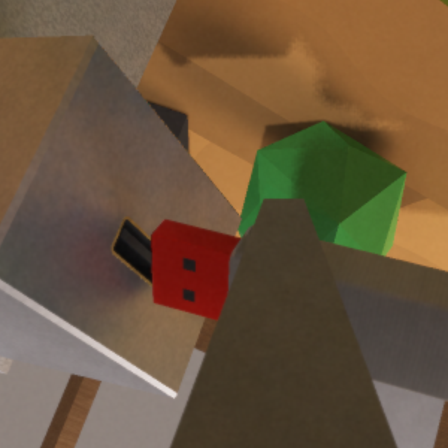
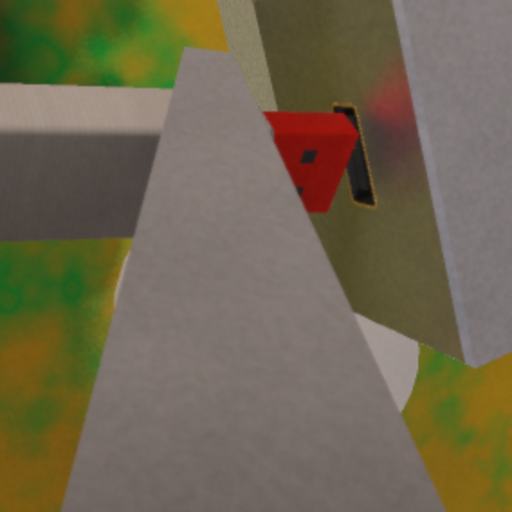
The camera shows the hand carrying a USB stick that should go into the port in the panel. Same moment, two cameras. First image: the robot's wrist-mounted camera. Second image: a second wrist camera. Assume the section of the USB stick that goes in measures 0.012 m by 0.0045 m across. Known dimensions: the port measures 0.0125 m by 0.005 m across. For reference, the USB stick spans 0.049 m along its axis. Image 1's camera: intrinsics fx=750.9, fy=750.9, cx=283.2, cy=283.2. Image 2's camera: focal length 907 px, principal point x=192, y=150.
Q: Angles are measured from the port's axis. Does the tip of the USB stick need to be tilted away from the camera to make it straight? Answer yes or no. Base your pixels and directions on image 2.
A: no

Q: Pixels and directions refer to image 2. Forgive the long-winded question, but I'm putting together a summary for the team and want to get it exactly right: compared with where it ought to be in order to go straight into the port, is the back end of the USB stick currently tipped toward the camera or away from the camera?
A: Toward

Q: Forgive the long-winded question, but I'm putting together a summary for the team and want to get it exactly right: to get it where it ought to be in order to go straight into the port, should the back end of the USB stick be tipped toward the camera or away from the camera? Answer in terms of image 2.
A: Away

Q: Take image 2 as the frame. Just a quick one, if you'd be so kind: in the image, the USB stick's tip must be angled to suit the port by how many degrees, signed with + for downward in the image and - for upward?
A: -16°

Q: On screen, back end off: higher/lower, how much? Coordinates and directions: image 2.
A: Higher, 16°

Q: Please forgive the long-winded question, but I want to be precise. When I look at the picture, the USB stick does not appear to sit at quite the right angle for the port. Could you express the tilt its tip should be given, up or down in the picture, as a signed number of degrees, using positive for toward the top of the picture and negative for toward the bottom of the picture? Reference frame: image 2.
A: +16°

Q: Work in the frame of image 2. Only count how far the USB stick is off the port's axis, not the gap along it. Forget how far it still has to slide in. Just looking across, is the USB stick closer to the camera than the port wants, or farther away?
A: closer

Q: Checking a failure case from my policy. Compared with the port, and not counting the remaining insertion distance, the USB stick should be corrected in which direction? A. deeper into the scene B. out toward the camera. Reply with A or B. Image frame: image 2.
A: A

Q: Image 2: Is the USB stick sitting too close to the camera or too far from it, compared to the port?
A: Too close

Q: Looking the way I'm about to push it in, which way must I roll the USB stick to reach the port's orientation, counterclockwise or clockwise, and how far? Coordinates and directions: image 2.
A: Counterclockwise, 32°.

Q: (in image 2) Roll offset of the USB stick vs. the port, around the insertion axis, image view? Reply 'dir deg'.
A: cw 32
